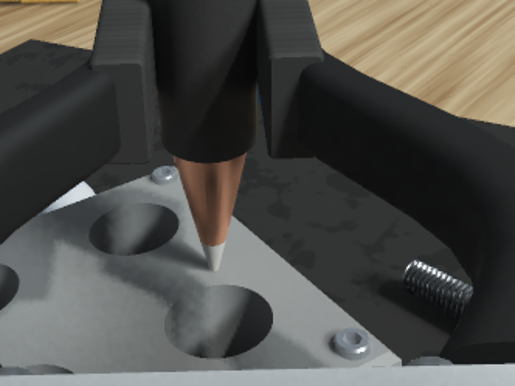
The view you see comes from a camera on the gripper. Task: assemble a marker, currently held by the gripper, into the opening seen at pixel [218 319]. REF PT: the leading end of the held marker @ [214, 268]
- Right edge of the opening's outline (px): [272, 312]
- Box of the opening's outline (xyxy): [164, 284, 273, 358]
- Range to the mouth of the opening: 16.1 cm
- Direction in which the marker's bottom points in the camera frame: [0.05, 0.88, 0.47]
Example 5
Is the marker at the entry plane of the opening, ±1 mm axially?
Yes
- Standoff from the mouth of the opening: 0.3 mm
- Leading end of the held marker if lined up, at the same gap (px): [218, 318]
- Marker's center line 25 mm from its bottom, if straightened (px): [199, 155]
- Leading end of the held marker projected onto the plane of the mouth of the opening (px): [214, 269]
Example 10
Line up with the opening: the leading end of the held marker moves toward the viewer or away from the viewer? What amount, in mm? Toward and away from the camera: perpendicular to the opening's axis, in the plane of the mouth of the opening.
14.7 mm toward
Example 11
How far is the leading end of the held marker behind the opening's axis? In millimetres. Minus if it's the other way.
14.7
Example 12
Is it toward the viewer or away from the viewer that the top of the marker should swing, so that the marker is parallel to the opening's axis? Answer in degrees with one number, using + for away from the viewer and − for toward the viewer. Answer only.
7.3
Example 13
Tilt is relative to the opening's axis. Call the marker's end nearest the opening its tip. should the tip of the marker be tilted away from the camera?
no
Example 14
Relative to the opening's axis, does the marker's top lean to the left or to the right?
Right
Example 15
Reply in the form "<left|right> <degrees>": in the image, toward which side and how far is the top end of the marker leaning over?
right 3.9
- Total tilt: 8.3 degrees
